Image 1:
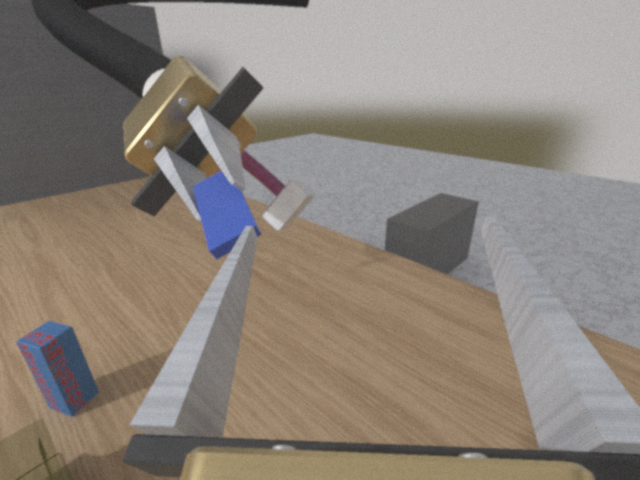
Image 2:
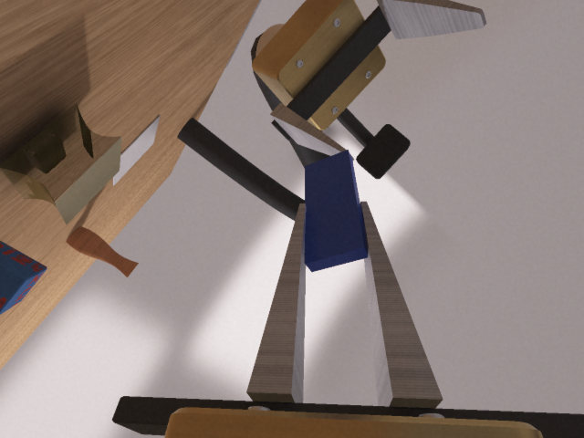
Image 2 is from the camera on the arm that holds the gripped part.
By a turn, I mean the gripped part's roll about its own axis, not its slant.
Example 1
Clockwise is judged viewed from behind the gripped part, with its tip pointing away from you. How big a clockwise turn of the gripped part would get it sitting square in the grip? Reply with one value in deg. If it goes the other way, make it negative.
21

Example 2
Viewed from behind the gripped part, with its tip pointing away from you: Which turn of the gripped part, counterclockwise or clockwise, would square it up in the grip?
clockwise

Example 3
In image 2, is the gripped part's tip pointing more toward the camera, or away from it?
away

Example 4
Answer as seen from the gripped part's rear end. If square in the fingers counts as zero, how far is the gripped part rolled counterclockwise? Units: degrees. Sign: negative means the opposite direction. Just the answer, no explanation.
21

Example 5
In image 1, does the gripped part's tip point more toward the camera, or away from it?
toward
